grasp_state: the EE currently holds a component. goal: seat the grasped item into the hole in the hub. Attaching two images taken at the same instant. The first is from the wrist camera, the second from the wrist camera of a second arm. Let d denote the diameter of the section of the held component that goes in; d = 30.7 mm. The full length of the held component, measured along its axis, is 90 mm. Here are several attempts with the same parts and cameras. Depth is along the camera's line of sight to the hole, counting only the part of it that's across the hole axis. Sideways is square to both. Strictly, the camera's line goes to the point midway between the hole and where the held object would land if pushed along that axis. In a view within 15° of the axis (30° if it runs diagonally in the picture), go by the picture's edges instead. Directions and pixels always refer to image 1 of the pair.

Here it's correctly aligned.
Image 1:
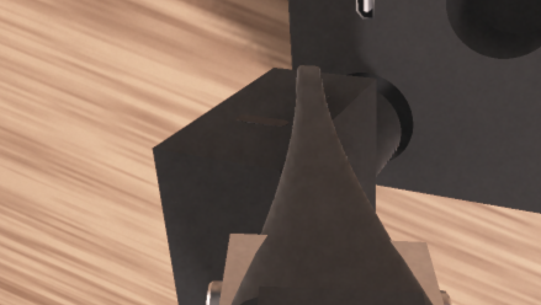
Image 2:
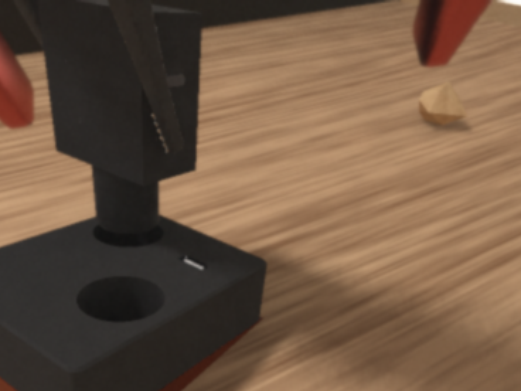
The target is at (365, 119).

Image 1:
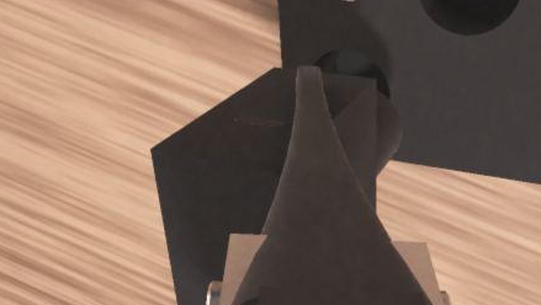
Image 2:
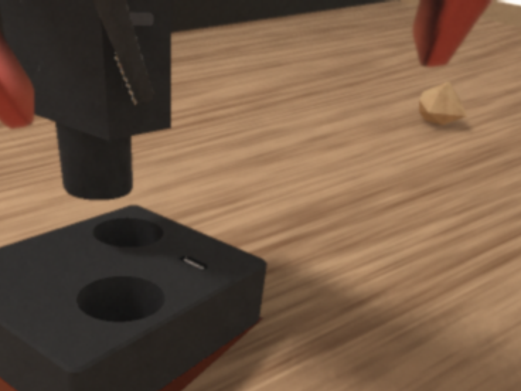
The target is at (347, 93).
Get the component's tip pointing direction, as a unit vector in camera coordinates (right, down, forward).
[0.43, -0.43, 0.80]
